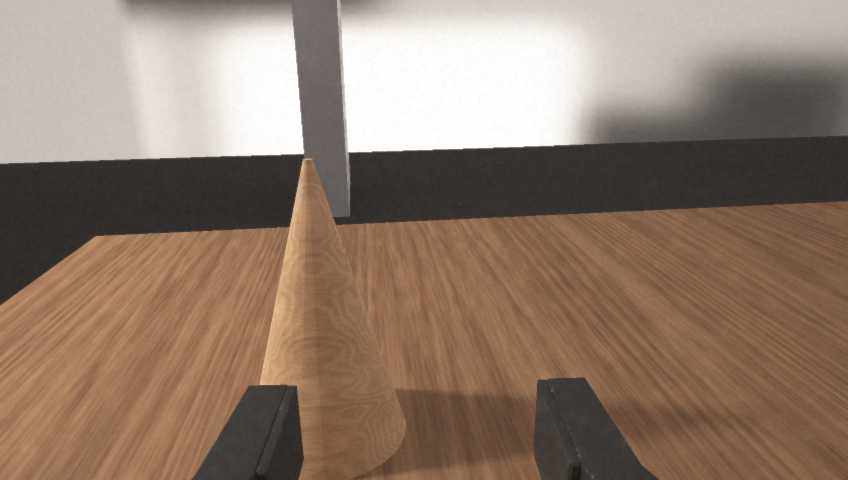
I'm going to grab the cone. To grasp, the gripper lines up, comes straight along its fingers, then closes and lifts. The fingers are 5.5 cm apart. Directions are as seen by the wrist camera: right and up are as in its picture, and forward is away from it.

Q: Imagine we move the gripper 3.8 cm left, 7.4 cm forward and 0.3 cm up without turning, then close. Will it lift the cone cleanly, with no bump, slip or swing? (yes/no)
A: yes

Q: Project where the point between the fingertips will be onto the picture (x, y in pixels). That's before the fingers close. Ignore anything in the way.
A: (317, 347)
